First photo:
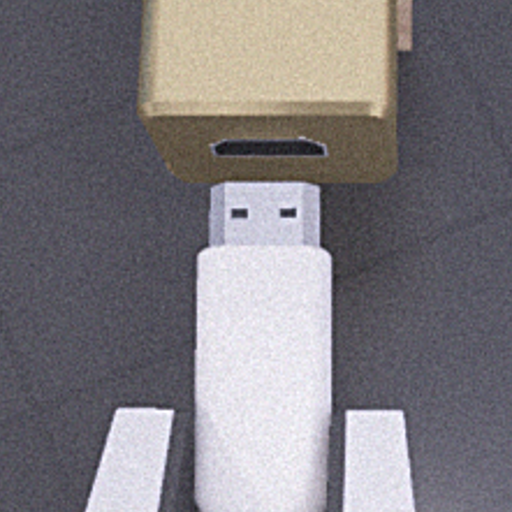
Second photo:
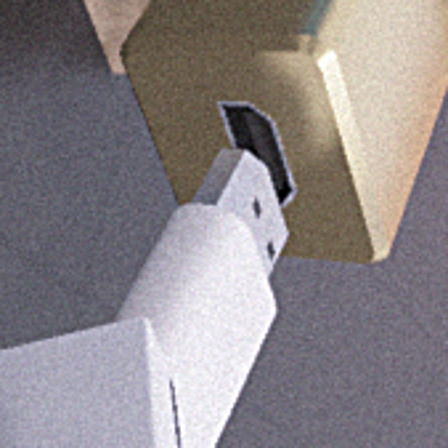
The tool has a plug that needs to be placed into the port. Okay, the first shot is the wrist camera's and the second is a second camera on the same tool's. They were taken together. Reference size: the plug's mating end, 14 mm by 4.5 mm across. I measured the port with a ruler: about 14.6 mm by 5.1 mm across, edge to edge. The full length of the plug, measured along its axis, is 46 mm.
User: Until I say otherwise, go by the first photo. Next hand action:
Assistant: Tilt the plug's tail end 2° to the near side, pivoting on its leading end. Move the plug 2 mm to the far side. Then guide it straight in.
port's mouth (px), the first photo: (268, 147)
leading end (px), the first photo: (265, 186)
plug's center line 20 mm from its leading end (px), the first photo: (264, 338)
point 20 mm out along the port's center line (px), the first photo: (264, 292)
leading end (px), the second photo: (258, 197)
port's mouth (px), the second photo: (260, 155)
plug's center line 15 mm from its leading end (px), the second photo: (203, 305)
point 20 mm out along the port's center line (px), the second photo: (195, 292)
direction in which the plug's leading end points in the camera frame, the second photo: [0.47, -0.64, 0.61]
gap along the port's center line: 6 mm
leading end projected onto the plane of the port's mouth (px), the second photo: (277, 156)
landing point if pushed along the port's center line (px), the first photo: (266, 141)
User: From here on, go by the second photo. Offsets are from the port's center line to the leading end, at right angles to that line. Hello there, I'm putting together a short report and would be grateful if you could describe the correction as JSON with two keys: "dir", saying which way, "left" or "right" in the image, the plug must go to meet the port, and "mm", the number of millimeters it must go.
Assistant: {"dir": "left", "mm": 2}
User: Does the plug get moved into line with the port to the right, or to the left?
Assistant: left
